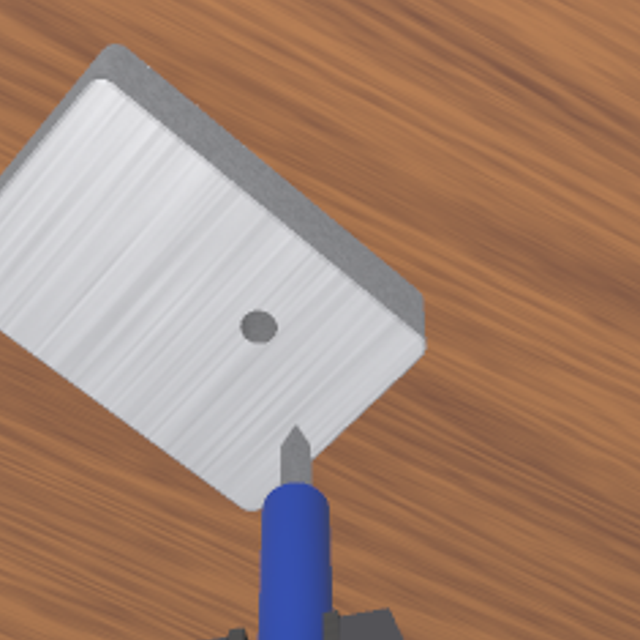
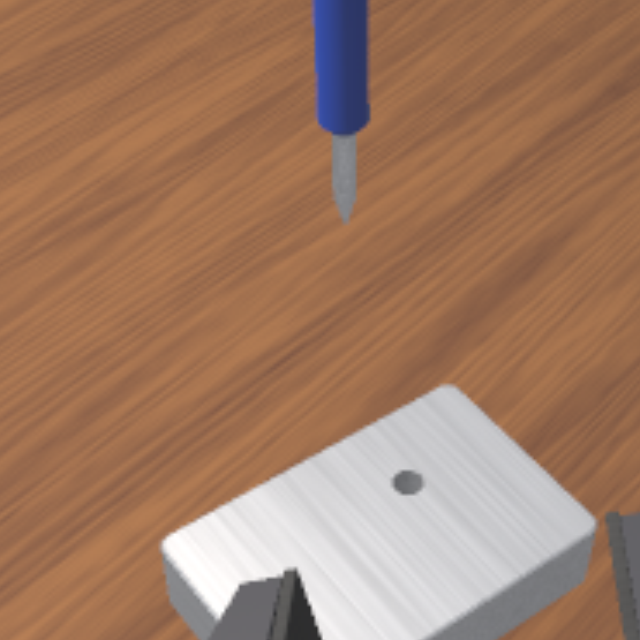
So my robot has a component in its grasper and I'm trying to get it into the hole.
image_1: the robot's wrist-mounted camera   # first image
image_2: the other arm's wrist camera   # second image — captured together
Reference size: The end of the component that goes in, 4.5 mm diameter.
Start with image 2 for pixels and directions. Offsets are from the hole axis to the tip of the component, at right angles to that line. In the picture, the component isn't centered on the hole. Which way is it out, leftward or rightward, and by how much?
Leftward, 15 mm
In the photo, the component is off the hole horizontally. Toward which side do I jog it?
The right side
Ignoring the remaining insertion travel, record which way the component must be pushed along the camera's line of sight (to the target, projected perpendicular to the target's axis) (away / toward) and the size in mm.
Toward, 13 mm
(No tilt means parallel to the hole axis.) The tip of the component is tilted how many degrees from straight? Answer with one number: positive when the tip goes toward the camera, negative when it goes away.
+3°
